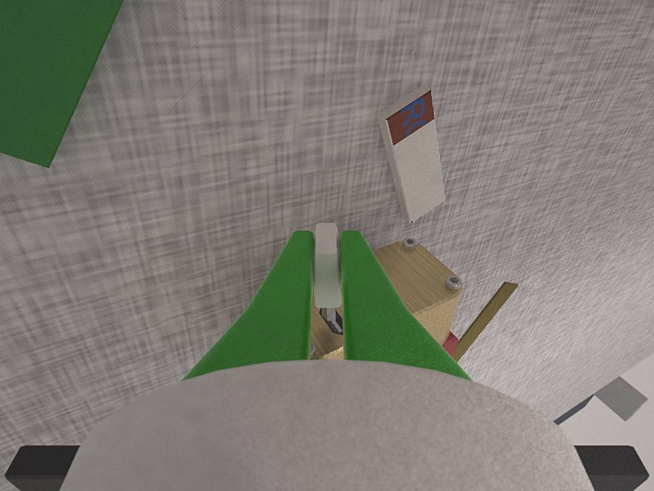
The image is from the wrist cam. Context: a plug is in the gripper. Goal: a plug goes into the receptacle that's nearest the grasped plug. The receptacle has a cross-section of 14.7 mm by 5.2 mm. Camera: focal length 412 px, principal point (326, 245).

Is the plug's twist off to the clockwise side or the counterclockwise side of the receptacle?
clockwise

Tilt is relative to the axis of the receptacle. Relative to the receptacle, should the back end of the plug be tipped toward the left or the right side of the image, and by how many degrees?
Toward the right side, 1.6 degrees

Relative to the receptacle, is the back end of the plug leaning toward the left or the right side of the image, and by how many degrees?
Toward the left side, 1.6 degrees

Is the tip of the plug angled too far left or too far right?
Too far right

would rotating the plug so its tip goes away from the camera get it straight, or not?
no

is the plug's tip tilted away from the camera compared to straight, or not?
yes

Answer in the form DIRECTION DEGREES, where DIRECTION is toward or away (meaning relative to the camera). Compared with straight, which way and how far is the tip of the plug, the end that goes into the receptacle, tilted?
away 2.1

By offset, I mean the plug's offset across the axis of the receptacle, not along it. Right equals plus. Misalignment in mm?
-1.6 mm

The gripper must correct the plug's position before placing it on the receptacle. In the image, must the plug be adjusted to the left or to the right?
To the right

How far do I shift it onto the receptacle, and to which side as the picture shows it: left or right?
1.6 mm to the right

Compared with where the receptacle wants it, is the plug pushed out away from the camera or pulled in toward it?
Pulled in

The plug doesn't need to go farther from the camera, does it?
Yes, it does.
